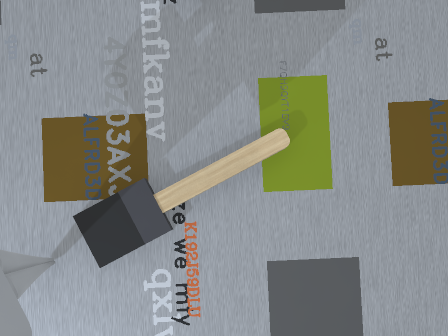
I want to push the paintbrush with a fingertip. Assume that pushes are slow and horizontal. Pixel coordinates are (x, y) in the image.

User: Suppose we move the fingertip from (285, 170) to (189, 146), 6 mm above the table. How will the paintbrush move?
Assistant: It slides, and turns counterclockwise by about 25° (seen from above).
